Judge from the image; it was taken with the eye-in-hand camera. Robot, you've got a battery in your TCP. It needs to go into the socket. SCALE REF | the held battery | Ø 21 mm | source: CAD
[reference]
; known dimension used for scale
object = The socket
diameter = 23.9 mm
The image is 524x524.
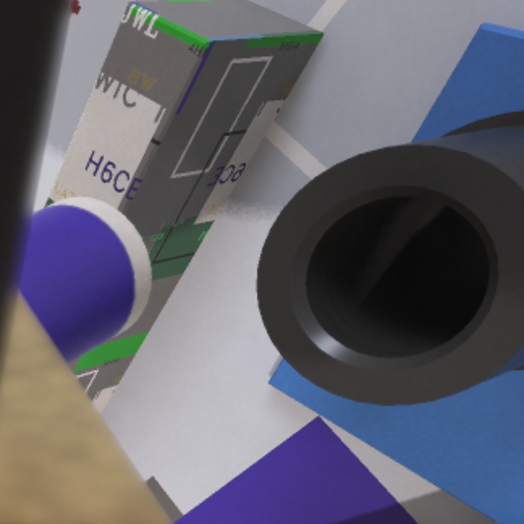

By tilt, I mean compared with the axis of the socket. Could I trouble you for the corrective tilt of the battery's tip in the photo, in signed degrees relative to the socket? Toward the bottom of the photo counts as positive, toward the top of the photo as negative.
+11°
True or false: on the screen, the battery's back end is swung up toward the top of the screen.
False
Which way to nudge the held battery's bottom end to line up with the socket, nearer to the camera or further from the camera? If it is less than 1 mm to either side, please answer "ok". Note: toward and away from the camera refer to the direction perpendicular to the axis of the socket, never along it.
Nearer
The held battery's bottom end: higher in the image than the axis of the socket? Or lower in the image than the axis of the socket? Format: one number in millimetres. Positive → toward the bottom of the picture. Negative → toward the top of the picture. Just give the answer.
-13
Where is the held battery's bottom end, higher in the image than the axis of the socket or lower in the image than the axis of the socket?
Higher
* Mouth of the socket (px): (383,281)
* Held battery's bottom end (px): (86,269)
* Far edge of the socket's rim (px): (301,298)
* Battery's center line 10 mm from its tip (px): (39,293)
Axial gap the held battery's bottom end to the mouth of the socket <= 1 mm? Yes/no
No
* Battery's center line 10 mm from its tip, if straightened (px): (35,280)
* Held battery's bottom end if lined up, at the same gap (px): (203,334)
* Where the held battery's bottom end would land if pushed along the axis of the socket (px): (262,229)
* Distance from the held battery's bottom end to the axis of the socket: 20 mm
